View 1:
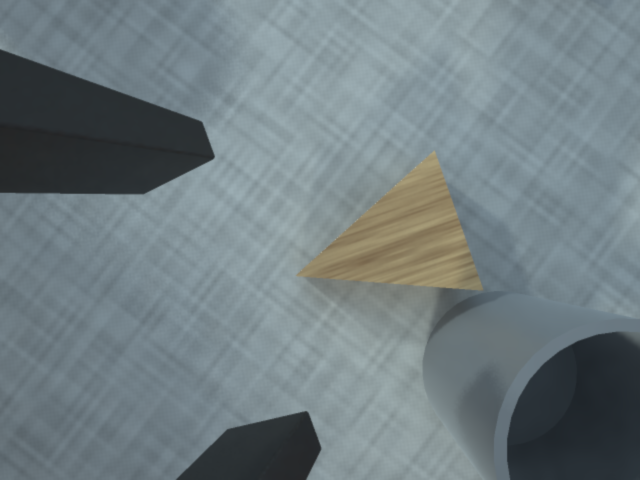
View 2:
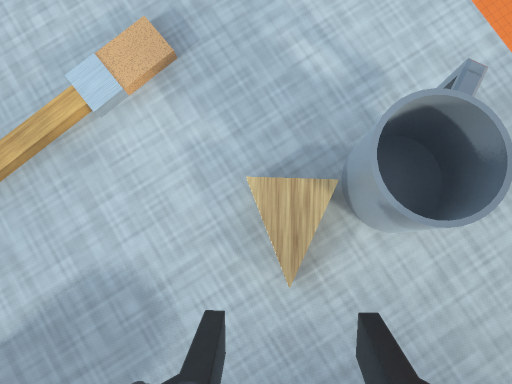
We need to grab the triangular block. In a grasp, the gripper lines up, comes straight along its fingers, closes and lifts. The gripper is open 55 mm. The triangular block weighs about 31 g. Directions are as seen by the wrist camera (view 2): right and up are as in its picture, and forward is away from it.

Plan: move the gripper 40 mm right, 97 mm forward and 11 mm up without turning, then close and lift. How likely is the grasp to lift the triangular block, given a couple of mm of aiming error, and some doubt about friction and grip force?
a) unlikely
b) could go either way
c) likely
a

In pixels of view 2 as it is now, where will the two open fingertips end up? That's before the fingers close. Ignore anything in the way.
(296, 264) and (380, 265)
